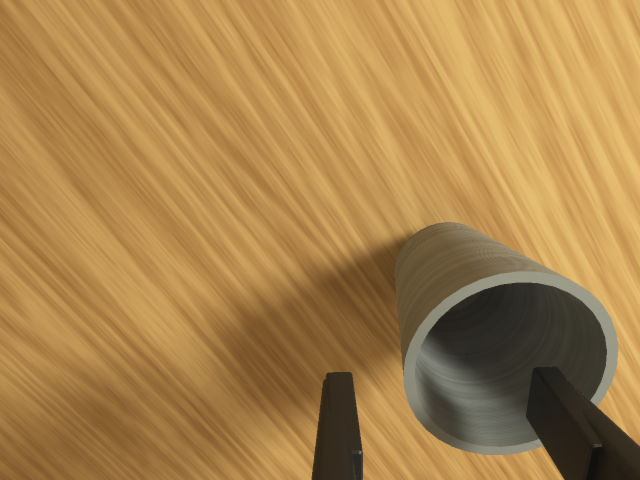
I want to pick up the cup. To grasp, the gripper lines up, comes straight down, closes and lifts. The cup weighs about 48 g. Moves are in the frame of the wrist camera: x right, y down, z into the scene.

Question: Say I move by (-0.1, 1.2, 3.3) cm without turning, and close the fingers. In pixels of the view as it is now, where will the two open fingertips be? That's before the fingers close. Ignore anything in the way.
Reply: (343, 399) and (487, 396)

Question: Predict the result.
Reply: A finger hits the cup on the way in.

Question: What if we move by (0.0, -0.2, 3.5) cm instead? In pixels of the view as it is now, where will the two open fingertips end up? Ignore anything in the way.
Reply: (346, 362) and (489, 358)

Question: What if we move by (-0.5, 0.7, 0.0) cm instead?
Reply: (337, 420) and (513, 415)
